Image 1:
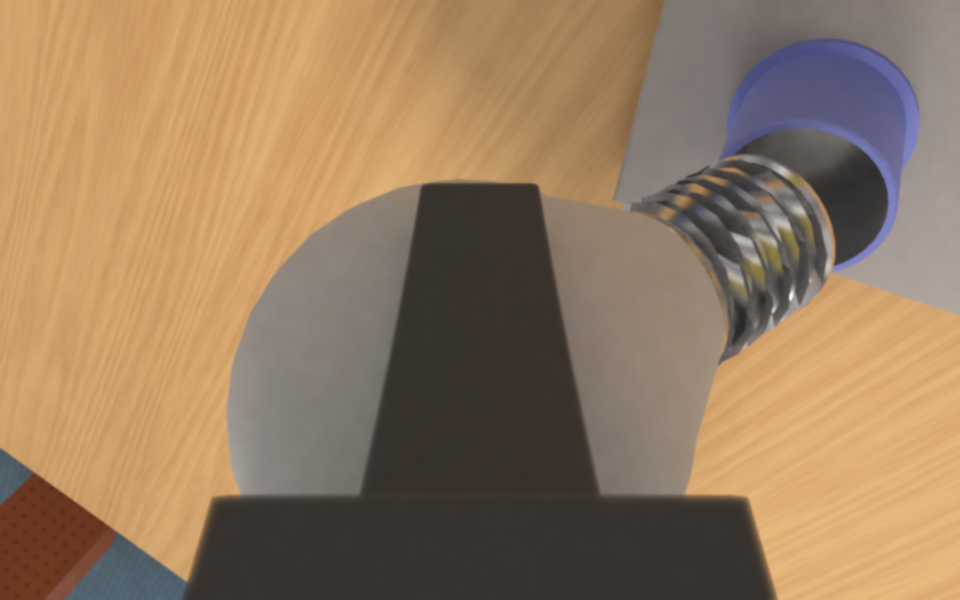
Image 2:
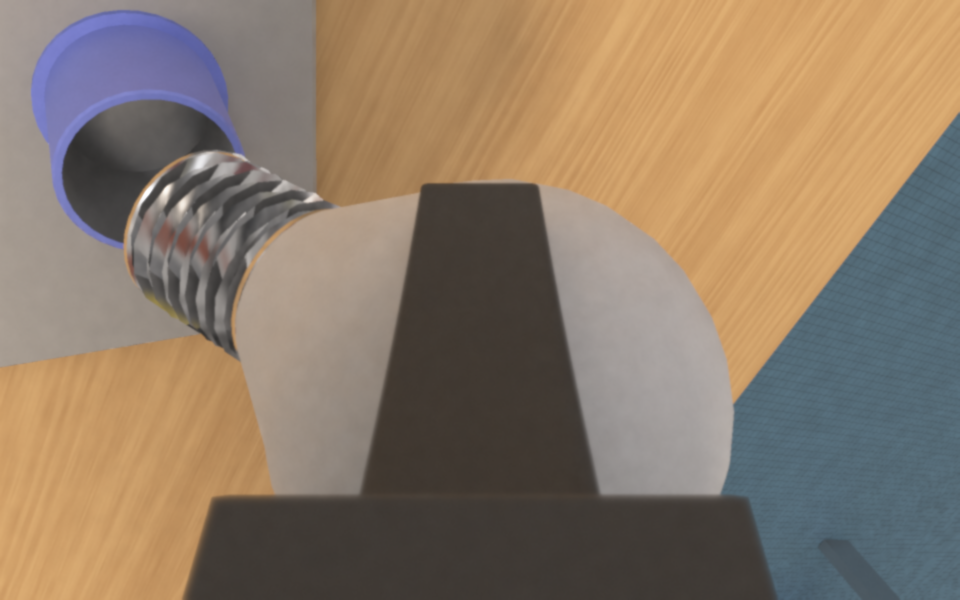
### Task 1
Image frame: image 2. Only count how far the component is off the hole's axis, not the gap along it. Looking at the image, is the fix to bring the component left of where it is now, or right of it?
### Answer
The fix is to bring it left.
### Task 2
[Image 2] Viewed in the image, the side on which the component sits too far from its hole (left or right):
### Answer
Right
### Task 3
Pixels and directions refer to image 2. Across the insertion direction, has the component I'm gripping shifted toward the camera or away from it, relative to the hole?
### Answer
It has shifted away from the camera.
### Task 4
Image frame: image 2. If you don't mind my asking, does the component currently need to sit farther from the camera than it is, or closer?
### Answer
closer
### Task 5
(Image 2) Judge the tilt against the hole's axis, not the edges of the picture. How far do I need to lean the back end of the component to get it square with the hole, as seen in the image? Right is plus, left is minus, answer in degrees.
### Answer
-27°
